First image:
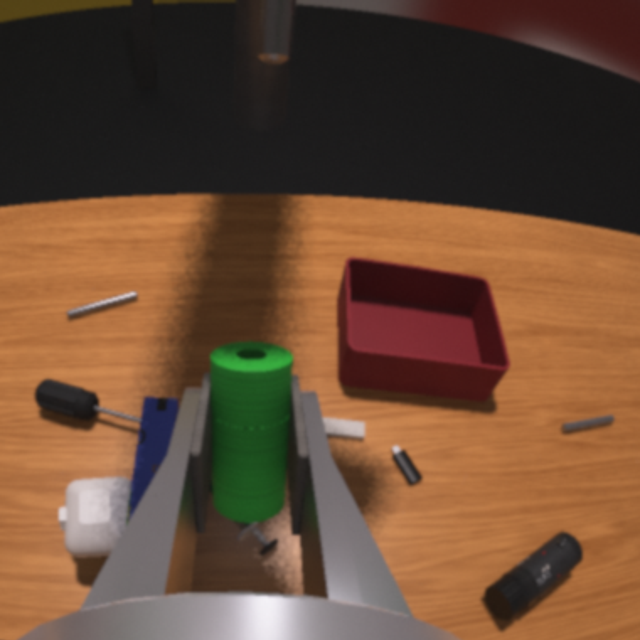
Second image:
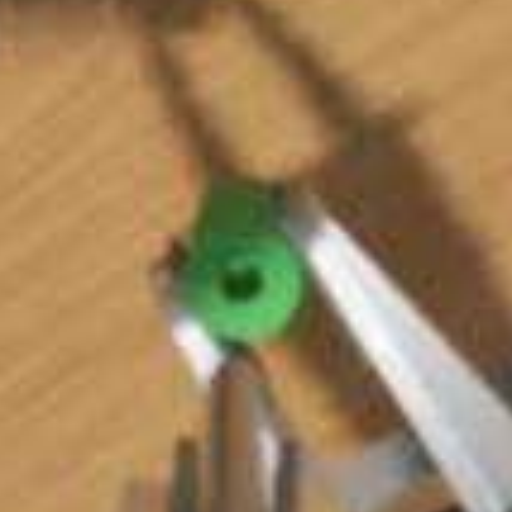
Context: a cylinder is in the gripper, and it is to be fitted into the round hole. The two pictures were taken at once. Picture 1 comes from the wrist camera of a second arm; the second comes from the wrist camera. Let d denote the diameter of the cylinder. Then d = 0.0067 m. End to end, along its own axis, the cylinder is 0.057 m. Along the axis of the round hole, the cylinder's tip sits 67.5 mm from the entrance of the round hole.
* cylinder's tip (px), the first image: (273, 61)
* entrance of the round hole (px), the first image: (251, 354)
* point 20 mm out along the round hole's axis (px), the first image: (253, 270)
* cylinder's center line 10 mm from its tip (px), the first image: (276, 20)
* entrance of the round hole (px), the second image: (240, 282)
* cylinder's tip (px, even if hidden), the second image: (233, 381)
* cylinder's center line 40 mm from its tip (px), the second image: (232, 503)
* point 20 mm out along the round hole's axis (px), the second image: (238, 316)
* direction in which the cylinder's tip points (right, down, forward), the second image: [-0.01, -0.39, 0.92]
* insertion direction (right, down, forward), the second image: [0.01, -0.42, 0.91]
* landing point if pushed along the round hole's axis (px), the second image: (242, 248)
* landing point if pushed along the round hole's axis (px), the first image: (265, 347)
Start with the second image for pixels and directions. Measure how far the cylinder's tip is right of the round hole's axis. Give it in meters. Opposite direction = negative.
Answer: 0.0003
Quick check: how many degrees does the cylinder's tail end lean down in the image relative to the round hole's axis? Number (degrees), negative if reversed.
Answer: -2.0
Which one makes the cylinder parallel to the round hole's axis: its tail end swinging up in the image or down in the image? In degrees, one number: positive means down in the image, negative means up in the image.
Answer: 2.0
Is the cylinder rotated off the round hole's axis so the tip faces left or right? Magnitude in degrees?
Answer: left, 1.1°
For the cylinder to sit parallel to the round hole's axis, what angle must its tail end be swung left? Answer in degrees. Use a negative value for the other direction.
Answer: 1.1
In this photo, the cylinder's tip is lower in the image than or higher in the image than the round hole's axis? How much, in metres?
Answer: higher, 0.0058 m
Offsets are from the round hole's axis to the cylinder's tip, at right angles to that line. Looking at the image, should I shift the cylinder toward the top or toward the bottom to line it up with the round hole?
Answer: Shift it toward the bottom of the image.
